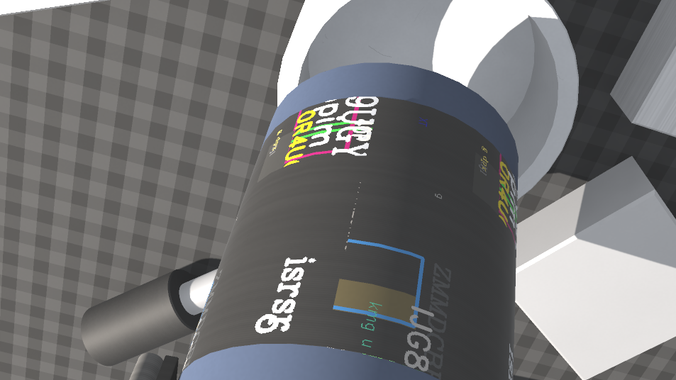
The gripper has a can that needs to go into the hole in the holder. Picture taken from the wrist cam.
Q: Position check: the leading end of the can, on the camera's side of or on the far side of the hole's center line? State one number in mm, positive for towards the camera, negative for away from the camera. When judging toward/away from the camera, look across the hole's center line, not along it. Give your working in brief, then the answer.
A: Leading end at [390, 156], hole at [425, 105]
Gap along the axis ≈ 16.4 mm
Pushed straight in, it lands at [390, 128]
Its miss has a component of 19.3 px away from the camera
Scale that way ≈ 3.52 px/mm
Offset = 19.3 / 3.52 = 5.5 mm
Answer: -5.5

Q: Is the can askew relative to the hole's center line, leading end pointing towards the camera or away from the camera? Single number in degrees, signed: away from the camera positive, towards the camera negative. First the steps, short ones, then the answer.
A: If it were straight, the can would be seen about 27° from end-on
It's seen about 46° from end-on
Its rear end leans 46 - 27 = 19° away from the camera, so its leading end points towards the camera
Answer: -19

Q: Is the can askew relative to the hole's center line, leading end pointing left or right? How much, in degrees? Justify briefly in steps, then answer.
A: Leading end at [390, 156]
50 mm back along its center line: [356, 336]
If it were straight, that would be at [393, 279]
The difference has a component of 44.2 px left
At about 5.27 px/mm, that's 44.2 / 5.27 = 8.4 mm
Its rear end leans asin(8.4 / 50) = 10° that way, so its leading end points right
Answer: right, 10 degrees
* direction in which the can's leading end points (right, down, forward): [0.18, -0.75, 0.64]
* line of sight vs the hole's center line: 23 degrees
